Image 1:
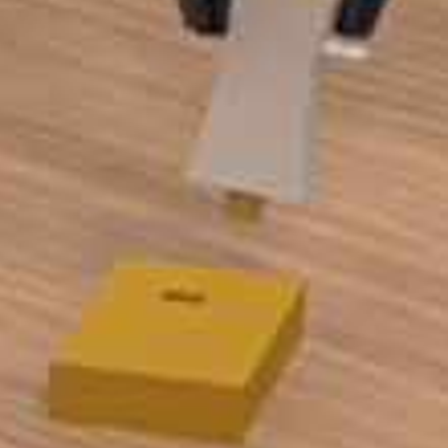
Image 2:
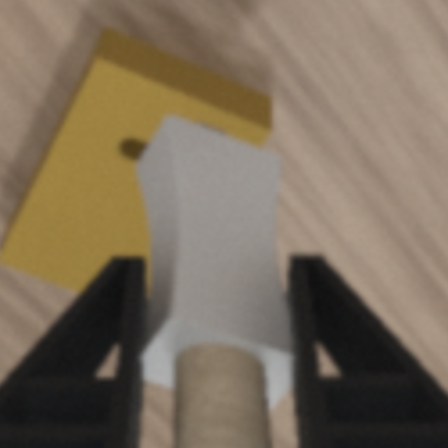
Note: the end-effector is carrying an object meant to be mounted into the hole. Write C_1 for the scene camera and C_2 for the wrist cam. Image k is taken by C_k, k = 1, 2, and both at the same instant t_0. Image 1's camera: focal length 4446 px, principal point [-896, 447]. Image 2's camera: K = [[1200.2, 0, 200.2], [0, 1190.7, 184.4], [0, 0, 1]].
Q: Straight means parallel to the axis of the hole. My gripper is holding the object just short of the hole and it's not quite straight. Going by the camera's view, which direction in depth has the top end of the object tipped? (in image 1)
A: Toward the camera
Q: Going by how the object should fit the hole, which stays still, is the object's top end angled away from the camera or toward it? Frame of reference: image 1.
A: The top end is angled 2.5 degrees toward the camera.
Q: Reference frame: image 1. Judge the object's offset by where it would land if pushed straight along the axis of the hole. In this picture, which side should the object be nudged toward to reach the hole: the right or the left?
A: It should be nudged toward the left.
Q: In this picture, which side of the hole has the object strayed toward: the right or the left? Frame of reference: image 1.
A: It has strayed toward the right.
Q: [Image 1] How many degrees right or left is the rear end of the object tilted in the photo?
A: 5.5° right.
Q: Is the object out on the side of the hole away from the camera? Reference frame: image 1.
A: Yes
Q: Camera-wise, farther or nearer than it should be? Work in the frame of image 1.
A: Farther
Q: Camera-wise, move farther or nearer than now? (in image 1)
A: Nearer
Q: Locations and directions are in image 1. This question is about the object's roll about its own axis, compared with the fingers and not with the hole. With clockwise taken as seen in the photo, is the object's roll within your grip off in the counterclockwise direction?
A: No
